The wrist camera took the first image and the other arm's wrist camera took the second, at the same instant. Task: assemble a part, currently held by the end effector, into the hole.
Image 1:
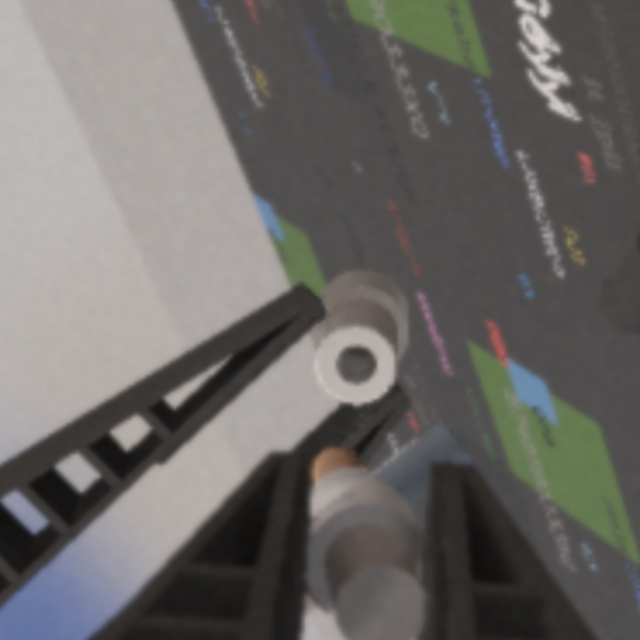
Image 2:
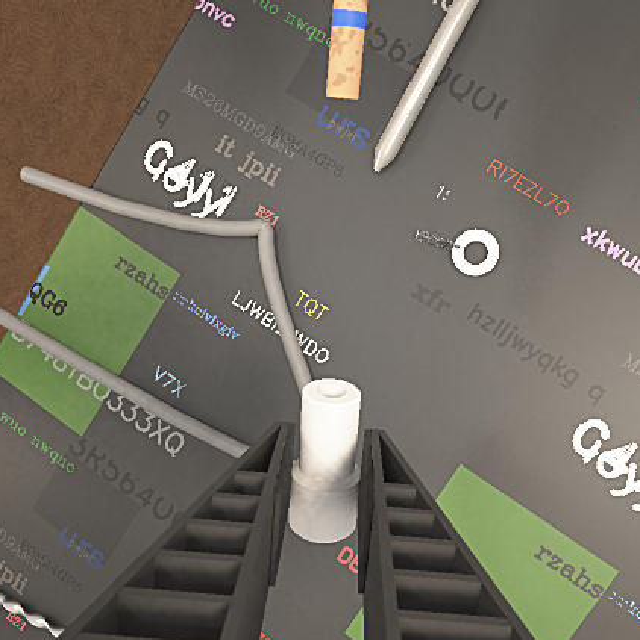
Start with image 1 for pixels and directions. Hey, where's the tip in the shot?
x=337, y=470
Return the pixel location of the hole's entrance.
x=356, y=364
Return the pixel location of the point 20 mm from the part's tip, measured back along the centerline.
x=352, y=517
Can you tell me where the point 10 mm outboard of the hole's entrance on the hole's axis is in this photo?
x=354, y=383
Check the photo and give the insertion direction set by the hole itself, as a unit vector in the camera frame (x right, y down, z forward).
[0.01, -0.25, 0.97]
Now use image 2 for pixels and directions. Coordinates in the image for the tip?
x=342, y=98
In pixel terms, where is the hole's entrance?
x=331, y=391
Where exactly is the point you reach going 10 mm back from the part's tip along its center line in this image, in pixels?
x=347, y=34
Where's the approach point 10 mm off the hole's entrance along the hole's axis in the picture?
x=335, y=345
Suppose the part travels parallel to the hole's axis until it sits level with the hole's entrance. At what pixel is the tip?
x=322, y=388
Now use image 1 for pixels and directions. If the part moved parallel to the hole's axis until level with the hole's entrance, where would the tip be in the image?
x=353, y=350
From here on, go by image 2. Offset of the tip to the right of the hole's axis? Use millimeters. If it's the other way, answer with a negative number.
-1.8
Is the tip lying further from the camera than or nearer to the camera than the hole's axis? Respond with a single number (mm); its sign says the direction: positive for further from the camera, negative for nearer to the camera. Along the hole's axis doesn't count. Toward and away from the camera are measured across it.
1.1
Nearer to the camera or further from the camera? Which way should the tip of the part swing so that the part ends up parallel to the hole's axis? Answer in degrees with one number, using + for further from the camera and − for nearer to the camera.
8
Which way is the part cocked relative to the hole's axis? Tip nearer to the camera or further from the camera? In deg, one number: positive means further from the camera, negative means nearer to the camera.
-8
